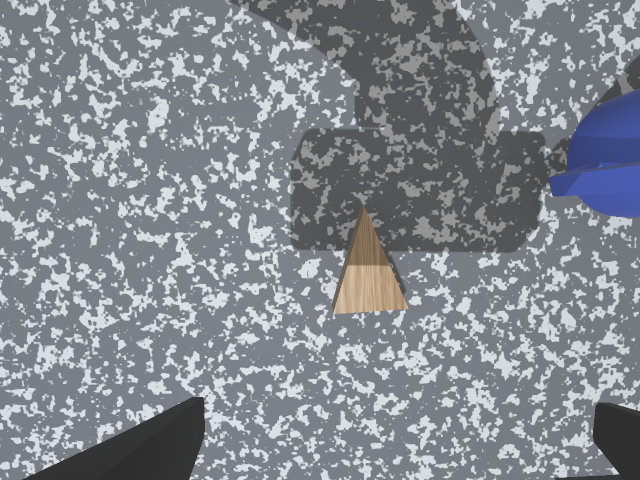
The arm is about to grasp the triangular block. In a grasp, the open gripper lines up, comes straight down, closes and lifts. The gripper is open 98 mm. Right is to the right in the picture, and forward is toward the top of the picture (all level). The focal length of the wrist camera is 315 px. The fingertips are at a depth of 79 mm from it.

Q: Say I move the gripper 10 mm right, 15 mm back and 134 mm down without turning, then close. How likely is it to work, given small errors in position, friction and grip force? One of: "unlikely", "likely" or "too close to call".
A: likely

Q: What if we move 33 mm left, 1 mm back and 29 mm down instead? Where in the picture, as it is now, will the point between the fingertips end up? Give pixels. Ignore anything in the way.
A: [281, 365]

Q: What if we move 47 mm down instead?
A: [369, 340]
